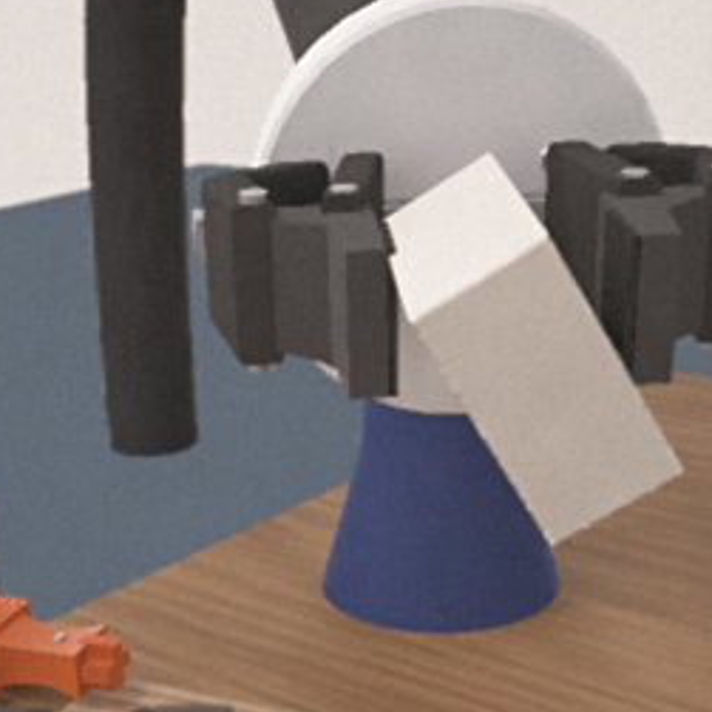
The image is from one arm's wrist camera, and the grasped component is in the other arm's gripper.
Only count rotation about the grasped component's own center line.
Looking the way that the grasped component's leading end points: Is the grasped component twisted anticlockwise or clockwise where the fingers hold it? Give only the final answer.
clockwise
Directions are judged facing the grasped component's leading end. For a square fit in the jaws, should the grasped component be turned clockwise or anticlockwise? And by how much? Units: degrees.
clockwise, 30°
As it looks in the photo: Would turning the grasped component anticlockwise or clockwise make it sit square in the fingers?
clockwise
